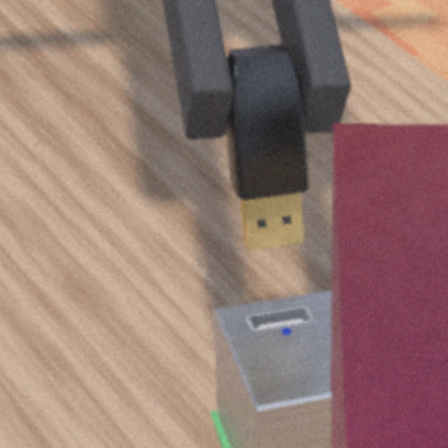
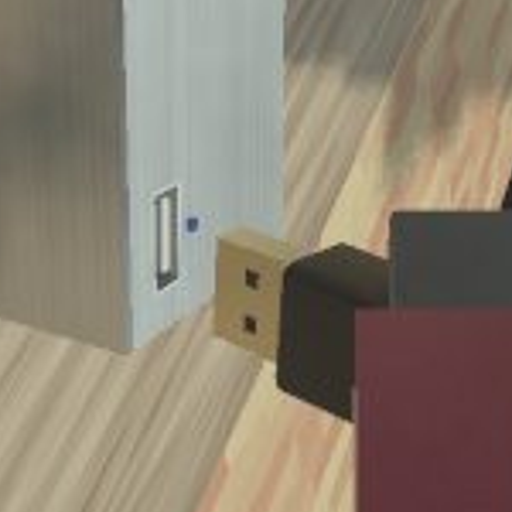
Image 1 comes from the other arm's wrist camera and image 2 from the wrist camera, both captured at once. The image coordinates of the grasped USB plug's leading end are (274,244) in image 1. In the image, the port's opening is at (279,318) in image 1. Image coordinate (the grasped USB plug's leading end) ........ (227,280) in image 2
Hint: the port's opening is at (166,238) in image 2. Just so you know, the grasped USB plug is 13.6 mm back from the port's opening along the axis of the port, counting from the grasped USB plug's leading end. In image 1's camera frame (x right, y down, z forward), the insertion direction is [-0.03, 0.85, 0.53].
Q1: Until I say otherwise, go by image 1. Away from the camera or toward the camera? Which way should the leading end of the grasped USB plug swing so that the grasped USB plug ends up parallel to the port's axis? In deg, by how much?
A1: Away, 10.5°

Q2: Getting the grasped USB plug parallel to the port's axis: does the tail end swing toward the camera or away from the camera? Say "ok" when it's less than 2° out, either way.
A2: Toward

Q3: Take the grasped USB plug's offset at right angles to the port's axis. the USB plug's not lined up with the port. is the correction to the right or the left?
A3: to the right

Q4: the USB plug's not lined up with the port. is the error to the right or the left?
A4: to the left

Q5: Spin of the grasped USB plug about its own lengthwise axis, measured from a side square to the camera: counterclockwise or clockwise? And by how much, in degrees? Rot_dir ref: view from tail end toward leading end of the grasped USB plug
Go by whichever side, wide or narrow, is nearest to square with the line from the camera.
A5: Counterclockwise, 10.5°

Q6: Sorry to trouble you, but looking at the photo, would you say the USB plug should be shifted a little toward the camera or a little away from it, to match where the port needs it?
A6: toward

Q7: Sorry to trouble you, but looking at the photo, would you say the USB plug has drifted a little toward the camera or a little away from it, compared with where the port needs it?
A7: away

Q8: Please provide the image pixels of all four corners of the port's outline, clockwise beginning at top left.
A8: (248,316), (304,307), (311,320), (254,329)

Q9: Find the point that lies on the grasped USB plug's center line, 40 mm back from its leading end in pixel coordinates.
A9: (259,54)

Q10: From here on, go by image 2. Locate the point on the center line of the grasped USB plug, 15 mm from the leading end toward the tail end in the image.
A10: (330,323)

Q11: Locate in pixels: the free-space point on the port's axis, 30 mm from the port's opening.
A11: (390,295)

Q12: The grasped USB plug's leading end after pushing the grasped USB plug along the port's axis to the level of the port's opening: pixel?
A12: (127,254)

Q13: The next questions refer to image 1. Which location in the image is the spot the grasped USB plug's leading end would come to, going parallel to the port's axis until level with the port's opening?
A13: (274,298)
